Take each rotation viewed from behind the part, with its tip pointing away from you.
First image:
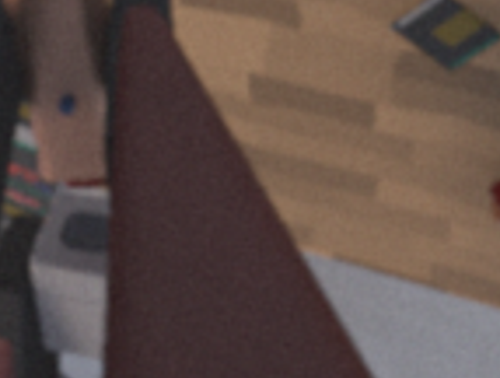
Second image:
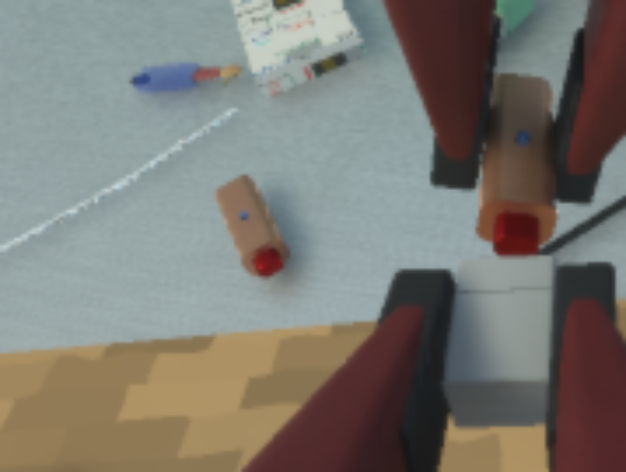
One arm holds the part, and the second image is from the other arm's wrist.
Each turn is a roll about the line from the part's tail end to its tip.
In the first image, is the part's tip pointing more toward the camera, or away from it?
Away
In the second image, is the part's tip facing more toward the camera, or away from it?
Toward
